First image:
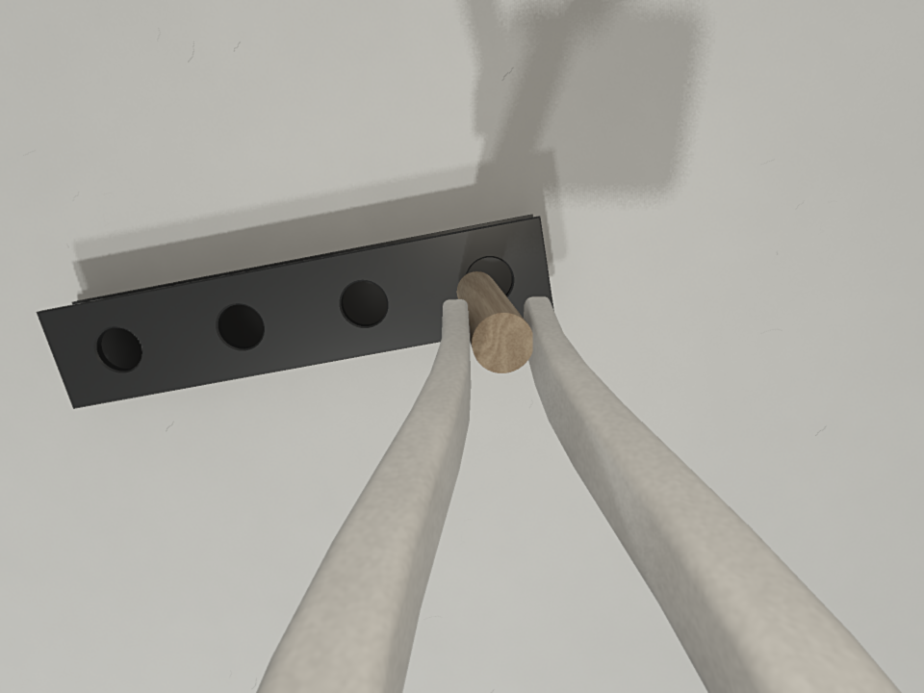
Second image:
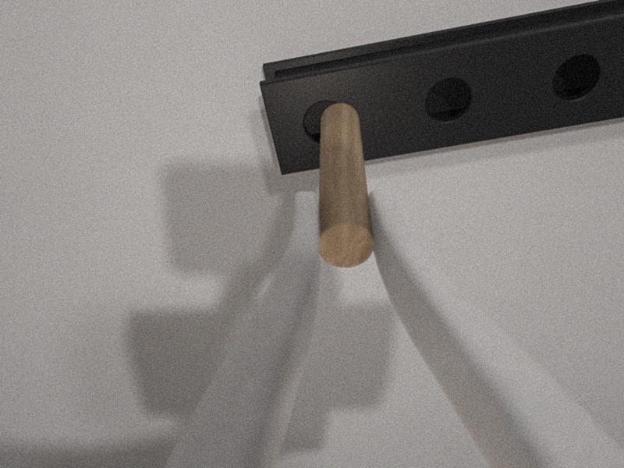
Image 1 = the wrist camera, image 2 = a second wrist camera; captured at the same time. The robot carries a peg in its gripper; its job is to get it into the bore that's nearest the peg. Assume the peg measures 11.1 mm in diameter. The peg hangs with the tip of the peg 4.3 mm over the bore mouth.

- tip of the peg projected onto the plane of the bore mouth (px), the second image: (338, 115)
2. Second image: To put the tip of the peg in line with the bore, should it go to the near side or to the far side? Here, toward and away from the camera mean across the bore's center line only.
far side
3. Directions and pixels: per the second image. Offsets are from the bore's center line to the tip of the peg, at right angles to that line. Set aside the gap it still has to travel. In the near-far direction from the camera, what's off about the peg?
It's too near the camera.
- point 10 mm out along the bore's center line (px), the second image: (327, 137)
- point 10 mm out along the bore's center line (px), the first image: (491, 286)
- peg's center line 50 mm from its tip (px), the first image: (497, 331)
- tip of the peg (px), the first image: (476, 291)
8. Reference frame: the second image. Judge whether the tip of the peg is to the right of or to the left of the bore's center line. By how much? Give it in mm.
right, 4.1 mm
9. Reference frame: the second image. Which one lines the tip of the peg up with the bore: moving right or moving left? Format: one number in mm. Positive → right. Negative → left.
-4.1
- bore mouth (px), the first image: (489, 280)
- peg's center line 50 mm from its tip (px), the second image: (344, 219)
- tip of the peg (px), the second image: (339, 121)
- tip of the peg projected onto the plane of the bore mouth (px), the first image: (476, 289)
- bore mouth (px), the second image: (326, 123)
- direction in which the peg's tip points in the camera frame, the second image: [0.02, -0.59, 0.81]
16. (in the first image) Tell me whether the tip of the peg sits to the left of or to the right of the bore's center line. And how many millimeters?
left, 3.8 mm
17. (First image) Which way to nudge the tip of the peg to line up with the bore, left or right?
right
